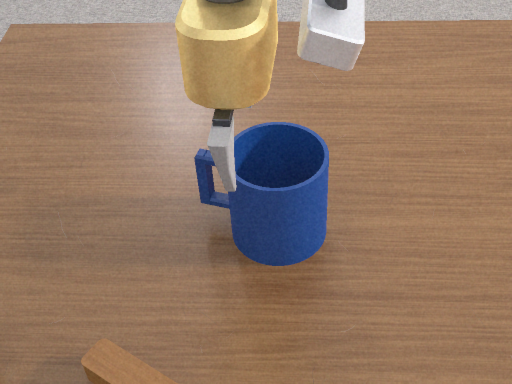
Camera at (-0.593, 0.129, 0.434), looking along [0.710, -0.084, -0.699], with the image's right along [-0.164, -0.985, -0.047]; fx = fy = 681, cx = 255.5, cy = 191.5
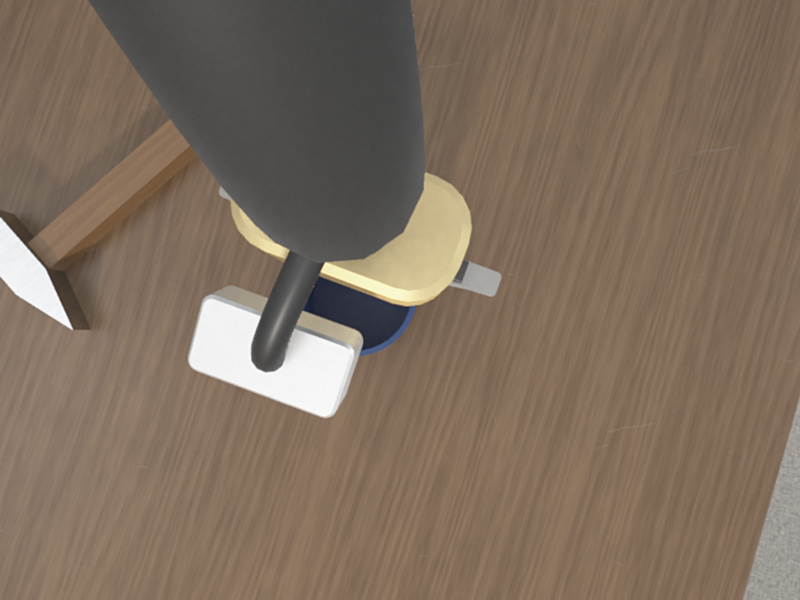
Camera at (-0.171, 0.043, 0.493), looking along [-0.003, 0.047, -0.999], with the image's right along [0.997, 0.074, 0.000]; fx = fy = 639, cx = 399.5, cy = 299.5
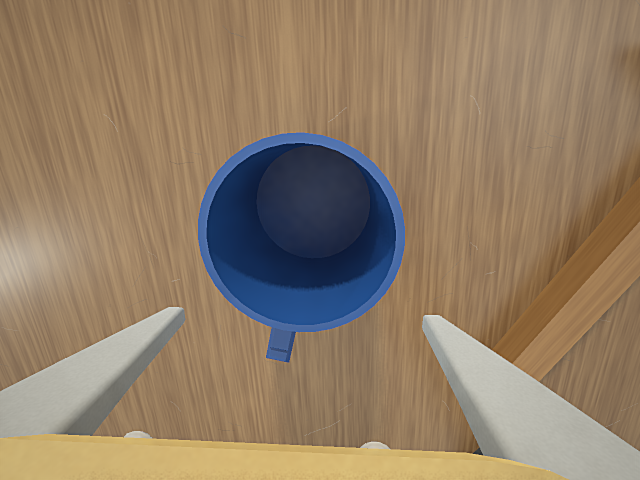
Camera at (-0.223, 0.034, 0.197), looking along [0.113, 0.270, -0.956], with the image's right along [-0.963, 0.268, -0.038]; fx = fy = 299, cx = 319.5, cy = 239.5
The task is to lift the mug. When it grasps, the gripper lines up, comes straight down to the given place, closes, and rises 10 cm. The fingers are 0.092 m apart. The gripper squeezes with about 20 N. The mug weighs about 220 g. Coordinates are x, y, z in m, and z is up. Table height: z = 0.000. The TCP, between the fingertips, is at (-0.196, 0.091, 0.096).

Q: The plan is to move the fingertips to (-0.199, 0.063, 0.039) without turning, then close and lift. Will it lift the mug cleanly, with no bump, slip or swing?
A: Yes
